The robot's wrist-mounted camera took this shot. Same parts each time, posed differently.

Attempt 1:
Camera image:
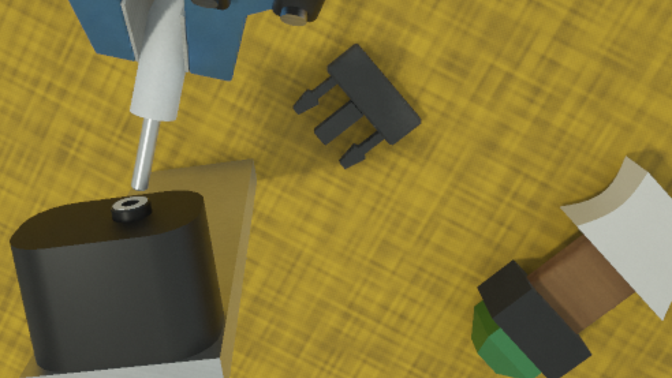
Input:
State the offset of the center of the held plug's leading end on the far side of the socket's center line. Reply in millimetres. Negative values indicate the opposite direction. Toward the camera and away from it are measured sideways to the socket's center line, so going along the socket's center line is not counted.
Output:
-0.6
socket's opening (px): (130, 203)
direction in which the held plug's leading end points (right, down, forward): [-0.19, 0.97, 0.13]
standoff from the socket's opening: 3.1 mm

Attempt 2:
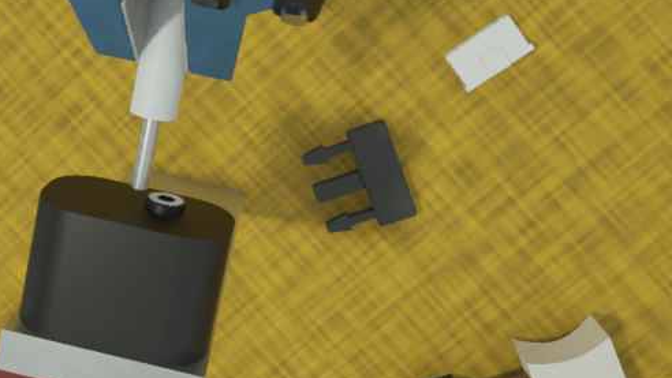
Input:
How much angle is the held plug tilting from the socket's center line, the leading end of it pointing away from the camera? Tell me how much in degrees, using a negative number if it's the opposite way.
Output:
0
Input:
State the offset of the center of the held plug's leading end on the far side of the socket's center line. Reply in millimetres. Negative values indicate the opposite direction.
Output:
+0.5
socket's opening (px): (166, 198)
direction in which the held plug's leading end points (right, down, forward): [-0.19, 0.97, 0.13]
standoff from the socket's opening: 0.9 mm
